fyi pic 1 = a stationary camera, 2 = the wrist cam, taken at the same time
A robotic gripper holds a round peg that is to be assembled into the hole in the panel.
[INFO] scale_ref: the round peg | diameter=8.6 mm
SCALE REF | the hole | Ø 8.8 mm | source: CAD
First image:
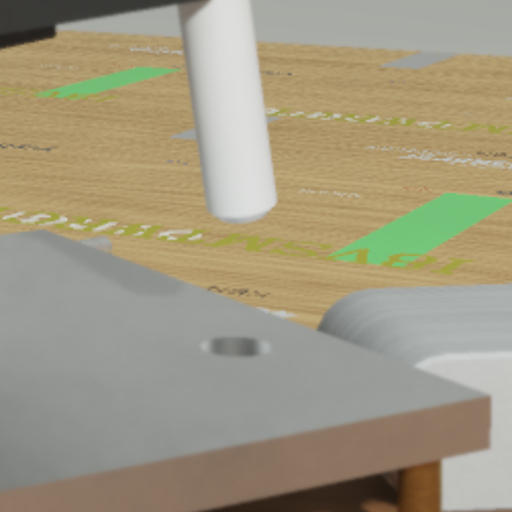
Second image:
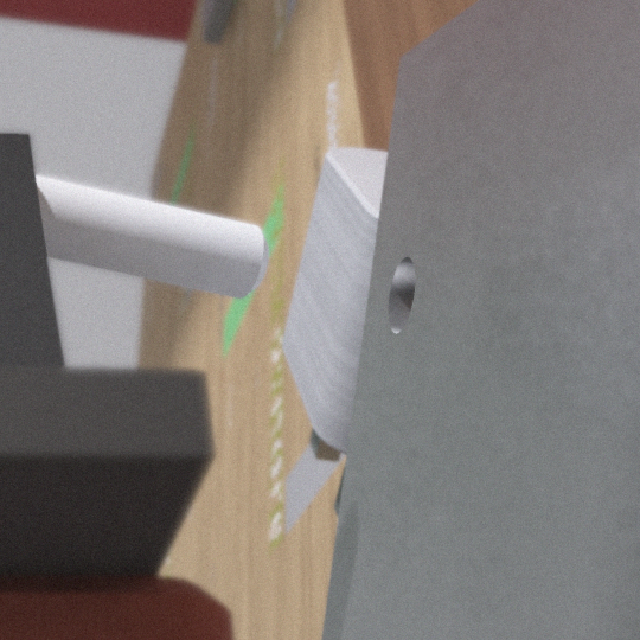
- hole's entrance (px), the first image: [236, 346]
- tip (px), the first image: [243, 213]
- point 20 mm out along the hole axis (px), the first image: [237, 186]
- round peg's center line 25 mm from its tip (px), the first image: [215, 18]
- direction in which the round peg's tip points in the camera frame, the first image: [0.16, 0.96, 0.24]
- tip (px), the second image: [257, 264]
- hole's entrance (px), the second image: [401, 295]
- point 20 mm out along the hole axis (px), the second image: [228, 271]
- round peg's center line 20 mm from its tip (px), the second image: [91, 227]
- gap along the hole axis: 17 mm
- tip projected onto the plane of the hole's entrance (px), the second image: [402, 284]
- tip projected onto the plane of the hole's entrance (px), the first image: [242, 349]

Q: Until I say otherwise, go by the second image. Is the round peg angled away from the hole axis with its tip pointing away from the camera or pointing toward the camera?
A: away

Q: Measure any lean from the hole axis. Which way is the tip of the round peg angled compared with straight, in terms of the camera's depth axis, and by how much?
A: Away from the camera, 11.6°

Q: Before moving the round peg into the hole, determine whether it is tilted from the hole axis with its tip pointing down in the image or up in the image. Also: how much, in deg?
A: down, 4.5°

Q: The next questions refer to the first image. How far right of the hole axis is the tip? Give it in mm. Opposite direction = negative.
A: 1

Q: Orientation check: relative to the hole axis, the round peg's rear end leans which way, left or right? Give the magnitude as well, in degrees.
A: left, 7.5°
